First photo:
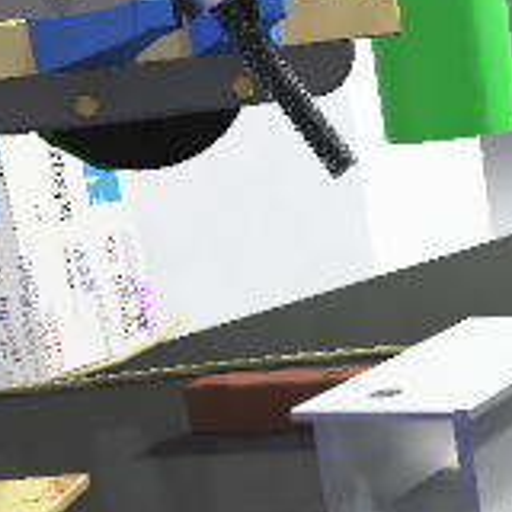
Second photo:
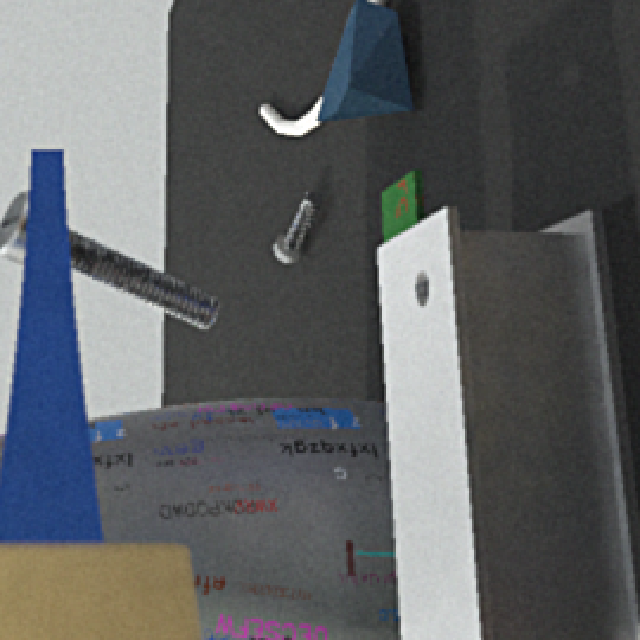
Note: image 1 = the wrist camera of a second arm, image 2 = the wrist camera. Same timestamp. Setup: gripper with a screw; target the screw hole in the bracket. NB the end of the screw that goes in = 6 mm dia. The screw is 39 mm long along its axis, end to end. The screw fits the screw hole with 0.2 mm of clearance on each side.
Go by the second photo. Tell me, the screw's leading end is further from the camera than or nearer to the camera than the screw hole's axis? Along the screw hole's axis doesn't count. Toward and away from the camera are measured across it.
nearer

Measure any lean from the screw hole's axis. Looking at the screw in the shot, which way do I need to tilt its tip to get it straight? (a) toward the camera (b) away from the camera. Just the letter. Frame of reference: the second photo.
a

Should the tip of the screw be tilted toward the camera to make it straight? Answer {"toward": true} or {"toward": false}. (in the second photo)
{"toward": true}
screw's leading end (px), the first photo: [345, 169]
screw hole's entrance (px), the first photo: [385, 393]
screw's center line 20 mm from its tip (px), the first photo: [270, 70]
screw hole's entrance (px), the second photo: [422, 288]
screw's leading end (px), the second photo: [210, 313]
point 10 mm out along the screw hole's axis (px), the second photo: [364, 287]
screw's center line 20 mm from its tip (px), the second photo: [111, 267]
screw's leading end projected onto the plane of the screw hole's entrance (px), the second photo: [435, 318]
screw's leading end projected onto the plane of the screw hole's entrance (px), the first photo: [377, 385]

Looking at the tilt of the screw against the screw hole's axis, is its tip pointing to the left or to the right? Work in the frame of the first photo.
right

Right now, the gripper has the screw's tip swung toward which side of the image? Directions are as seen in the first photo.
Right
